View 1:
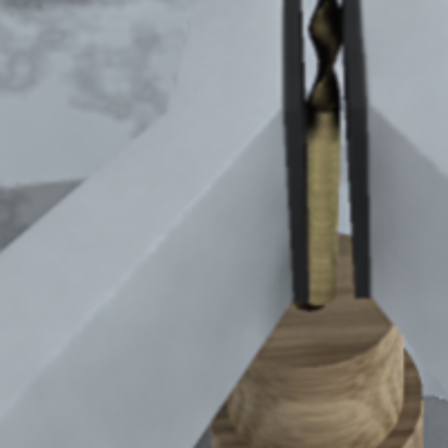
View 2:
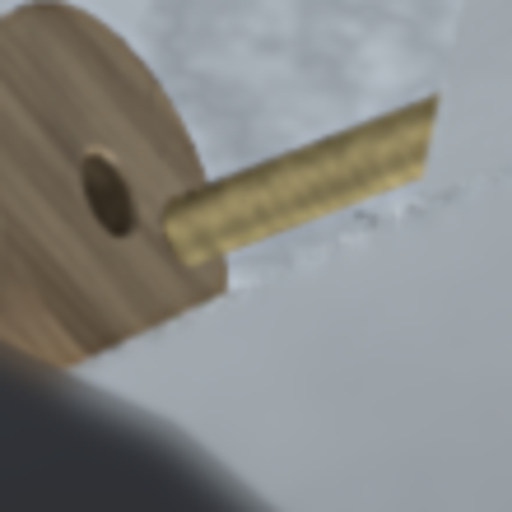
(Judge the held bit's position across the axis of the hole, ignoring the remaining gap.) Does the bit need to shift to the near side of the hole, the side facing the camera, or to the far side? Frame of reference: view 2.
far

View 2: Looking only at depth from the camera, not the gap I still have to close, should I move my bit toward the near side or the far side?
Toward the far side.

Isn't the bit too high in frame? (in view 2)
No

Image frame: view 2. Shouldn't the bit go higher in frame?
Yes

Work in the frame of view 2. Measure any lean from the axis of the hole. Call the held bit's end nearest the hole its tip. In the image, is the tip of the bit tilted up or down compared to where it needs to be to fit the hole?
up

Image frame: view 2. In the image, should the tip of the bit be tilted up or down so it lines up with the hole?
down
